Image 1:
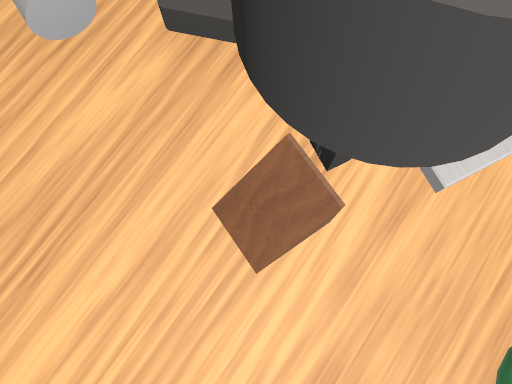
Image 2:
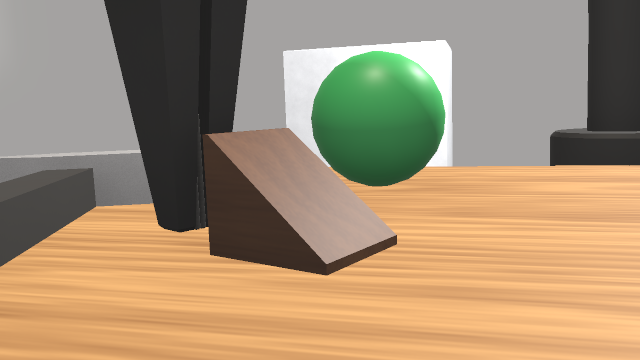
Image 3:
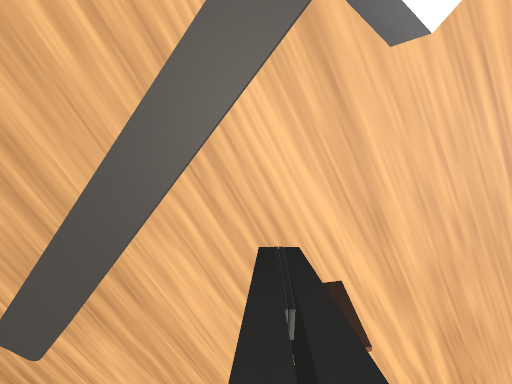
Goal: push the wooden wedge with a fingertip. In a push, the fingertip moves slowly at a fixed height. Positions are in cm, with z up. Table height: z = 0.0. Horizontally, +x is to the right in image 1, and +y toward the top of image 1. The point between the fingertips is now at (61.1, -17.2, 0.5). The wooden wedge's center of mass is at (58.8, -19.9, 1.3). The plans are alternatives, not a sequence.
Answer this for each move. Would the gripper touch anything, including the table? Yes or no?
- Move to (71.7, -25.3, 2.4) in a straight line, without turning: Yes
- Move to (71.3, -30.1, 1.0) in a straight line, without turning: Yes
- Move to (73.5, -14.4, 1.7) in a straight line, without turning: Yes
